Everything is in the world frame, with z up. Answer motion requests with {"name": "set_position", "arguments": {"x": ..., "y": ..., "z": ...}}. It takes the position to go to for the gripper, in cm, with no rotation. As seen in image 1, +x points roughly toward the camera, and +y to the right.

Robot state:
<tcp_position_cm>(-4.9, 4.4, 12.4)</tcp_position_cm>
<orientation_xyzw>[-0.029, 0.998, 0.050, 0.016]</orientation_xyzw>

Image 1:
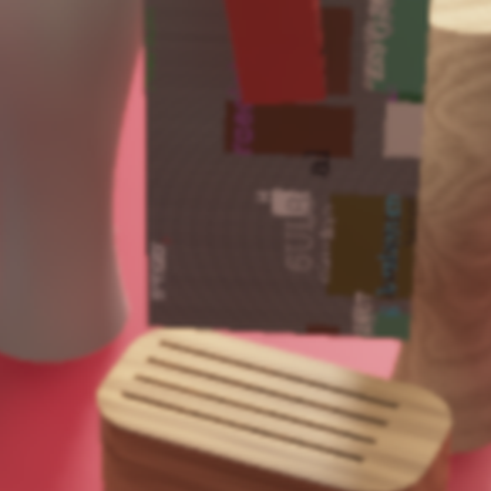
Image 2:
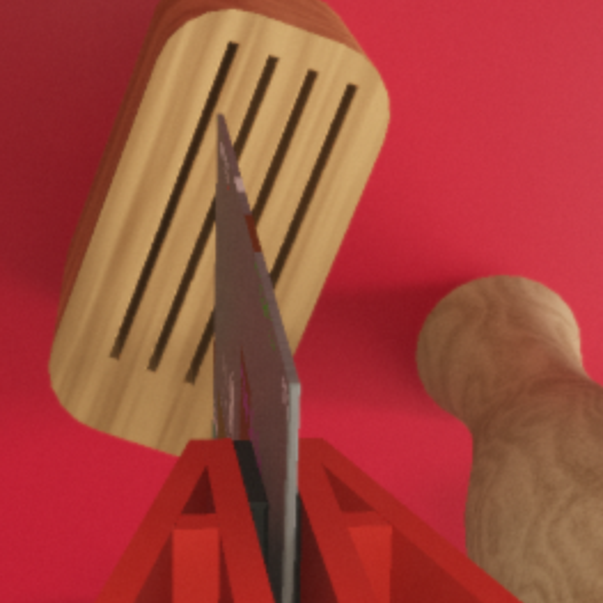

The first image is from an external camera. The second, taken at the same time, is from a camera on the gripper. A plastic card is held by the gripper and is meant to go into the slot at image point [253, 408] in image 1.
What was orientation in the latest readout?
[-0.029, 0.998, 0.050, 0.016]

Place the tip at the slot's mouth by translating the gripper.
{"name": "set_position", "arguments": {"x": -4.8, "y": 3.9, "z": 10.4}}

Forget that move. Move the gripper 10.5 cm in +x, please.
{"name": "set_position", "arguments": {"x": 5.6, "y": 4.4, "z": 12.4}}
